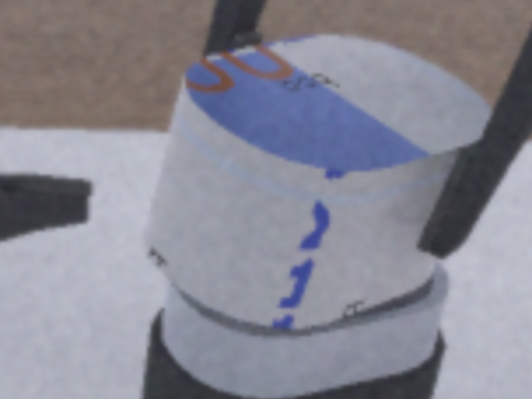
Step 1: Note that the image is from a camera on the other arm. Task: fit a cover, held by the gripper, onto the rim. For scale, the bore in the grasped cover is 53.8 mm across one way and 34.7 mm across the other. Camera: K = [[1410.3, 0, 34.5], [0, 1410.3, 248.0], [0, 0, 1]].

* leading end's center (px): (290,246)
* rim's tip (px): (310,274)
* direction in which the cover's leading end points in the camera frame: [-0.19, 0.82, 0.55]
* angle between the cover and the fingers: 9°
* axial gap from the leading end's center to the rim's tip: 5.9 mm
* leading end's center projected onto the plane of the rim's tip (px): (285,274)
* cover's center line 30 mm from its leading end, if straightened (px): (318,95)

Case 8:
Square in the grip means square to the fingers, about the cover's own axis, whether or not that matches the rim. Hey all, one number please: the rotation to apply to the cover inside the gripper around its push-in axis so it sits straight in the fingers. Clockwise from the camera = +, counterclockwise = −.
-14°

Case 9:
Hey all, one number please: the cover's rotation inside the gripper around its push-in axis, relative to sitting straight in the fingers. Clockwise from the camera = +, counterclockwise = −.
14°

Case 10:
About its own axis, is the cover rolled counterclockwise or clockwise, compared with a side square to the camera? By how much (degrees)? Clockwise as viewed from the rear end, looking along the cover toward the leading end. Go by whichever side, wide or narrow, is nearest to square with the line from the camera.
clockwise, 34°

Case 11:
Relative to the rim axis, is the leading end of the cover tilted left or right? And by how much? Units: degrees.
left, 8°

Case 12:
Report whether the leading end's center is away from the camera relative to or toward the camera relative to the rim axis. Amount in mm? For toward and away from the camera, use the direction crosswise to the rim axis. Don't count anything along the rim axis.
toward, 1.6 mm

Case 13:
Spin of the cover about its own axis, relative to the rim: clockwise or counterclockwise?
counterclockwise

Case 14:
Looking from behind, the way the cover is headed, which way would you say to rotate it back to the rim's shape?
Clockwise.
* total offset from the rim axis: 4.7 mm
